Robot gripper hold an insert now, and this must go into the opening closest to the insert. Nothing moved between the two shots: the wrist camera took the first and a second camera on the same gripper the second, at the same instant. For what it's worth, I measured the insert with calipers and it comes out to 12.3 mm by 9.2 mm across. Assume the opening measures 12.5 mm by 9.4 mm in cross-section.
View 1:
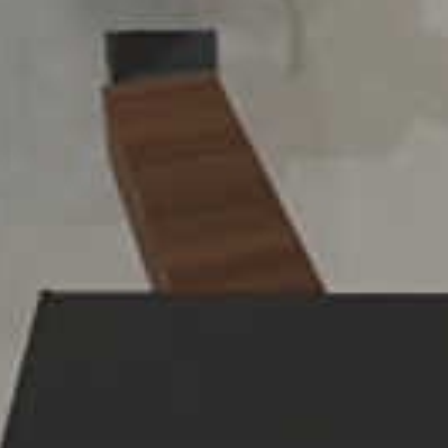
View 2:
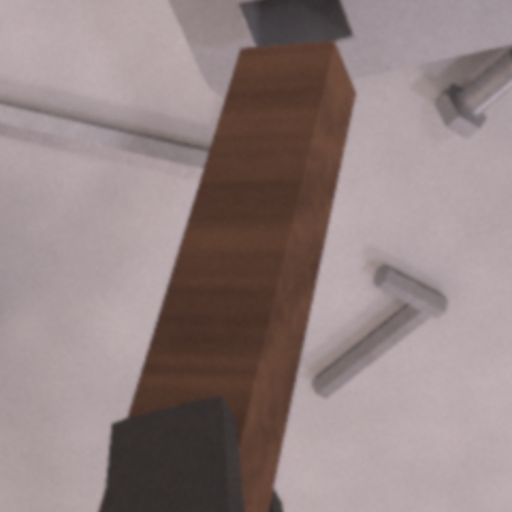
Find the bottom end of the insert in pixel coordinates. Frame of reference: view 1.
x=160, y=113

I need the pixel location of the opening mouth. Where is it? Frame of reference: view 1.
x=163, y=67

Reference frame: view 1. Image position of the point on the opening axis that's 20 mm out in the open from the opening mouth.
x=158, y=171

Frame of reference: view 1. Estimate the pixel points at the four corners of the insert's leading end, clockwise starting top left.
x=101, y=86, x=213, y=68, x=216, y=139, x=107, y=157

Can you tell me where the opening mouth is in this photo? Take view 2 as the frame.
x=295, y=21

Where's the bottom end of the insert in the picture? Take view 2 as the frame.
x=298, y=70

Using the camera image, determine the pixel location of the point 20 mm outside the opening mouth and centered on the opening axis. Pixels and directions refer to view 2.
x=299, y=131

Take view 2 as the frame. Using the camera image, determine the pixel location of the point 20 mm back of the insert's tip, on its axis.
x=264, y=201

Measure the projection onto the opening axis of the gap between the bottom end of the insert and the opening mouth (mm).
9.5 mm

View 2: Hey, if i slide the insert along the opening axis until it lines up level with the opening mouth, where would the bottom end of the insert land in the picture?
x=296, y=21

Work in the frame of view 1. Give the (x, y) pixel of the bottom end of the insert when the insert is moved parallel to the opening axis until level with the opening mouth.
x=162, y=67

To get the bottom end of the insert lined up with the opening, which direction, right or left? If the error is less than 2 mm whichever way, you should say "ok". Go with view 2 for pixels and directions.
ok

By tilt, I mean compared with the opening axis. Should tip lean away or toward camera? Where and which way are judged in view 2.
away

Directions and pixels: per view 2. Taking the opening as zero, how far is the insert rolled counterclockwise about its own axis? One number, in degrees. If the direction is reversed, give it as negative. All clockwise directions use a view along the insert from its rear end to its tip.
+1

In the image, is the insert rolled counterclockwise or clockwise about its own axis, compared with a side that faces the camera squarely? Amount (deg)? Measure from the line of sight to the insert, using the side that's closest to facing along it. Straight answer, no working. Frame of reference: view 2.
counterclockwise, 28°

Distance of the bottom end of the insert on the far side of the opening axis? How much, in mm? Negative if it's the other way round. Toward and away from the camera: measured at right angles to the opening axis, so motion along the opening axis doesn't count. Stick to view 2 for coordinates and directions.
-0.1

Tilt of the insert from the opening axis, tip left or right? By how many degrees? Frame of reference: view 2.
right, 12°

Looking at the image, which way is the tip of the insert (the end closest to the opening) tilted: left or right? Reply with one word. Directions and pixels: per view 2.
right

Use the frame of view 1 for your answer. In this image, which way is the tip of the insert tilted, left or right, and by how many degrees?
Left, 13 degrees
